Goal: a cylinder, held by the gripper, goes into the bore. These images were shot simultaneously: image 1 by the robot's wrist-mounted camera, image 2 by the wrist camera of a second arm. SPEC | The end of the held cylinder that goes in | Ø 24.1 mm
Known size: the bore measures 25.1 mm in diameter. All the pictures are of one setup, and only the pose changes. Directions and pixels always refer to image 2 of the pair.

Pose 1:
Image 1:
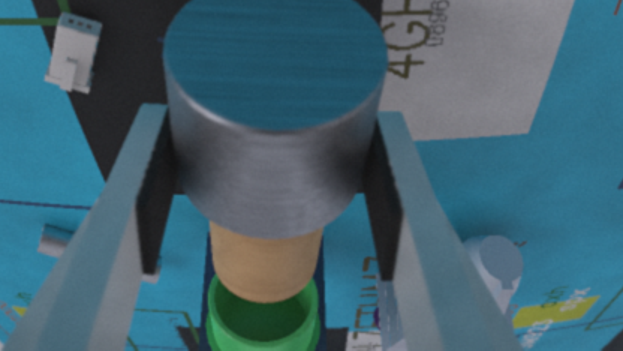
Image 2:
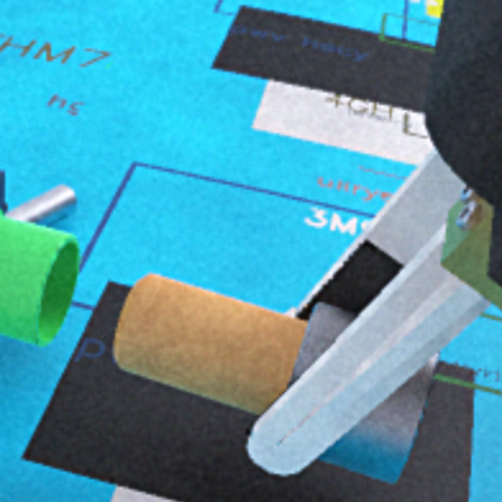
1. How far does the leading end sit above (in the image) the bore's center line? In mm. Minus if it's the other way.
-2

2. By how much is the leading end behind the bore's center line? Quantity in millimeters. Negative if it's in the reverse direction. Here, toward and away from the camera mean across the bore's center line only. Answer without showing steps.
1

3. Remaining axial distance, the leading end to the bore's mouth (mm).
18 mm

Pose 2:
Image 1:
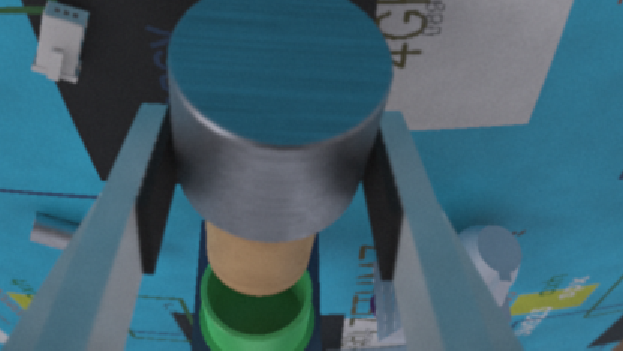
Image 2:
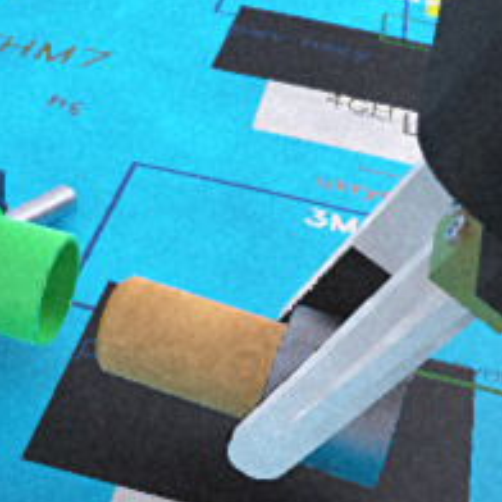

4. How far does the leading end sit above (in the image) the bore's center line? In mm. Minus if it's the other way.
-3

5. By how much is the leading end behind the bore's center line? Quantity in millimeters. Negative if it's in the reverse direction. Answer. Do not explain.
3

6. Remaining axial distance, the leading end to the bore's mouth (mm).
14 mm

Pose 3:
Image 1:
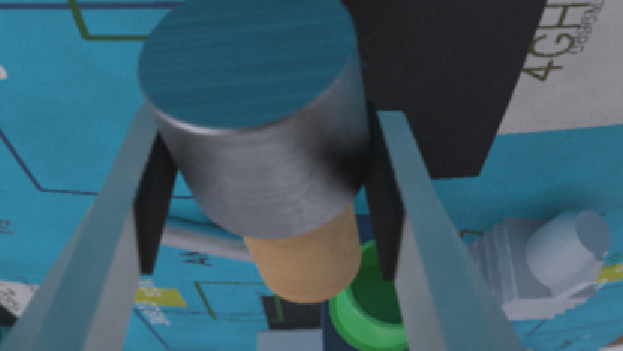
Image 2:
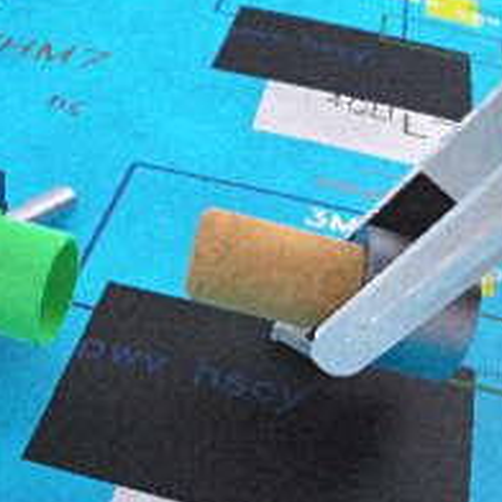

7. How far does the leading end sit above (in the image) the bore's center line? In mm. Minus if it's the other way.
18

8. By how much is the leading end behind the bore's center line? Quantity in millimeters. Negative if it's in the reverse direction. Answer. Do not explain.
17

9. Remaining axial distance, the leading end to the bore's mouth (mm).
26 mm

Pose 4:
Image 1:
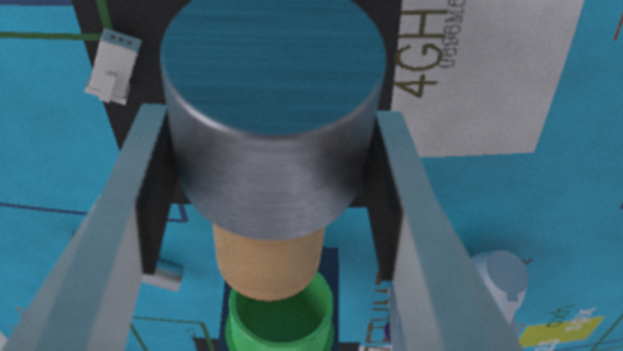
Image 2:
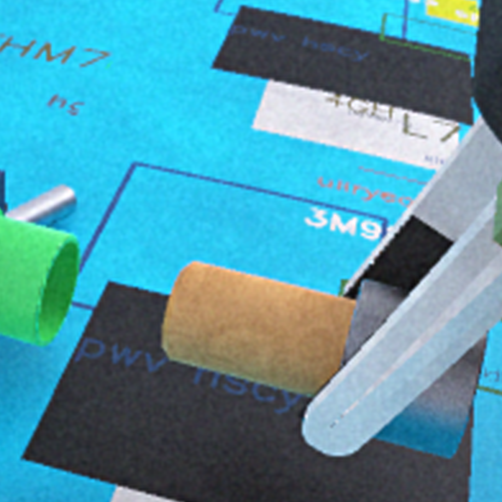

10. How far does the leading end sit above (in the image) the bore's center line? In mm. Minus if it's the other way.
4

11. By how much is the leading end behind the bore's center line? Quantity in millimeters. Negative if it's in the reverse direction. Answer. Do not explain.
2

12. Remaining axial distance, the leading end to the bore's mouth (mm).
28 mm

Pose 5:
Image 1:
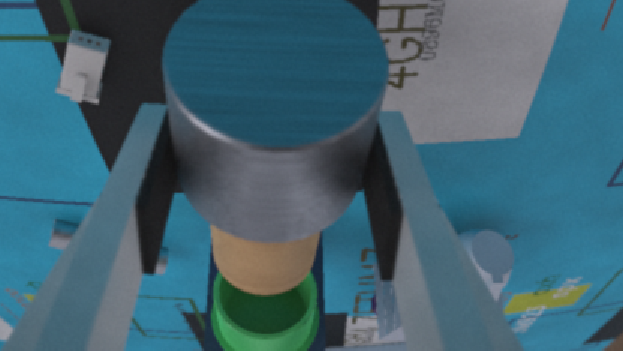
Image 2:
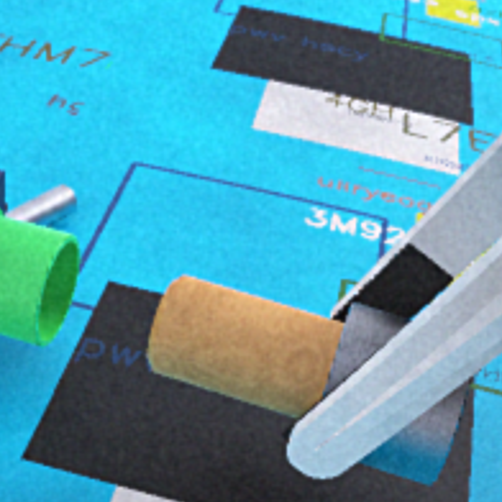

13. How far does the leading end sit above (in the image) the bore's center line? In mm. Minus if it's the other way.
0

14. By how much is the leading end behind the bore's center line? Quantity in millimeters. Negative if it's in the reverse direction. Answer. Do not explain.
0

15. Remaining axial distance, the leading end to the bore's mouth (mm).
26 mm
